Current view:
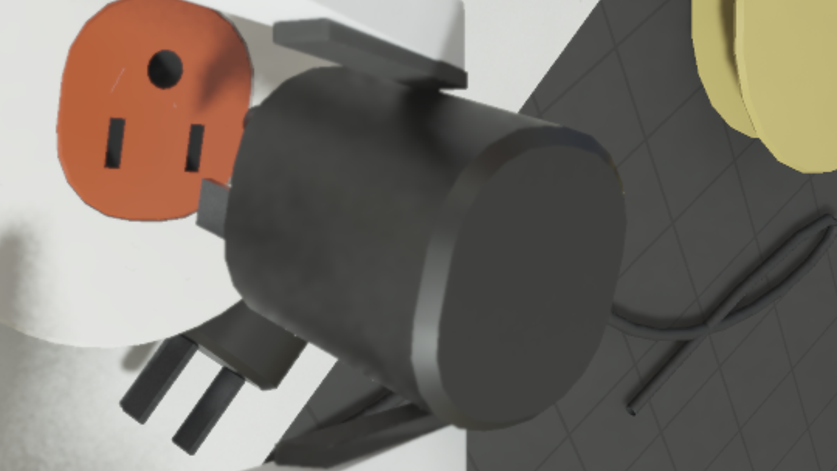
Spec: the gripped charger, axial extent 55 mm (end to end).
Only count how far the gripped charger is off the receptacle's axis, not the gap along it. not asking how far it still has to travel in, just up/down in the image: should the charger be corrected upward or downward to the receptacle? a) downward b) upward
b
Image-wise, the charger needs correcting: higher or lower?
Higher
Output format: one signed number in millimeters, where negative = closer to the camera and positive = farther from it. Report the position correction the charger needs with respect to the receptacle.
-3.6
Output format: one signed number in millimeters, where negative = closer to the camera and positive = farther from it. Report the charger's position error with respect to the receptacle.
3.6
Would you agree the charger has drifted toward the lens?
No
